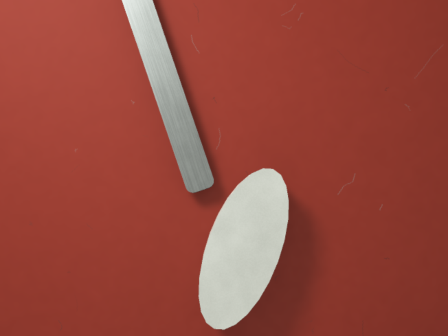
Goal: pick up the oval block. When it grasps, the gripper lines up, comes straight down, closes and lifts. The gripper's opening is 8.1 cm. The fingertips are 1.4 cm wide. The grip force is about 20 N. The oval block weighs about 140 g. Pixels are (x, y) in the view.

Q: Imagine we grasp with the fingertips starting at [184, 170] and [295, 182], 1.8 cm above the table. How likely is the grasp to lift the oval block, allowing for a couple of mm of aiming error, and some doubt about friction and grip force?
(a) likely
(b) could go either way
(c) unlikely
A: b
